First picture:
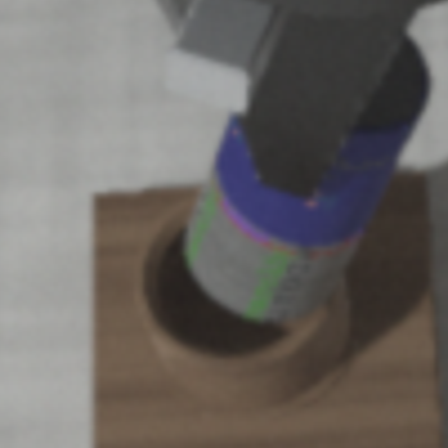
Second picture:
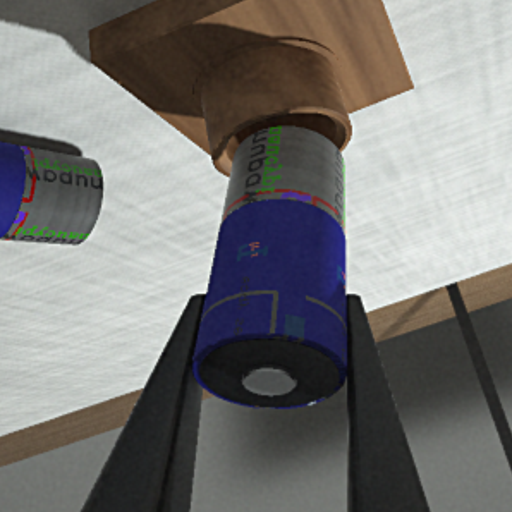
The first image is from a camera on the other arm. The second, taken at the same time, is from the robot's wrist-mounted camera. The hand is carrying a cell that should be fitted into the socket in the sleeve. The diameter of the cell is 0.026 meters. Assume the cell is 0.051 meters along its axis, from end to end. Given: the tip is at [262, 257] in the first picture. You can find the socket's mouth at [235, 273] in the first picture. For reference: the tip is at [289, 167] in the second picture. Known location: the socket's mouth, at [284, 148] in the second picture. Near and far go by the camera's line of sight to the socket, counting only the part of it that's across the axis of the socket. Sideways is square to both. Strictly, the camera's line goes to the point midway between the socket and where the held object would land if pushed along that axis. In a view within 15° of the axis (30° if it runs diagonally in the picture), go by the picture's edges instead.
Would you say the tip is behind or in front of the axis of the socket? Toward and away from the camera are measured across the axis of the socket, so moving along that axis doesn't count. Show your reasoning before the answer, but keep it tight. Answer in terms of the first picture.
The first picture: tip at [262, 257], socket at [235, 273]
The second picture: tip at [289, 167], socket at [284, 148]
Let g be the gap along the axis, d the offset away from the first picture's camera, and s the offset to the right in the first picture
s ≈ 5.1 mm
In the first picture it looks 1.2 mm out along the axis: 0.48 g + 0.88 d - 0.01 s = 1.2
In the second picture it looks 4.5 mm out along the axis: 0.88 g + 0.24 d - 0.41 s = 4.5
Solving: g = 8.3 mm, d = -3.1 mm
=> In front
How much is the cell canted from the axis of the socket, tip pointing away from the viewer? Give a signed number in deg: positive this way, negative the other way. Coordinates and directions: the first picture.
-2
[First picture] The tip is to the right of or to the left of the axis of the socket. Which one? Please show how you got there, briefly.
Tip at [262, 257], socket at [235, 273]
Gap along the axis ≈ 8.4 mm
Pushed straight in, it lands at [269, 280]
Its miss has a component of 29.9 px to the right
Scale that way ≈ 5.85 px/mm
Offset = 29.9 / 5.85 = 5.1 mm
=> Right
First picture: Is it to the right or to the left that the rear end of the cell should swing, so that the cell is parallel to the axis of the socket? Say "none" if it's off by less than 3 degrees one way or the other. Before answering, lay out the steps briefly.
Tip at [262, 257]
10 mm back along its center line: [277, 222]
If it were straight, that would be at [253, 228]
The difference has a component of 25.5 px to the right
At about 6.16 px/mm, that's 25.5 / 6.16 = 4.1 mm
Its rear end leans asin(4.1 / 10) = 24° that way, so its tip points to the left
=> Left
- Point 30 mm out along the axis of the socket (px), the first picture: [204, 185]
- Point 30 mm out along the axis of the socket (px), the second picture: [312, 263]
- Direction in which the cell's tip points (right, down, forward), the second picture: [0.00, -0.65, 0.76]
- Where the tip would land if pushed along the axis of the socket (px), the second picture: [281, 137]
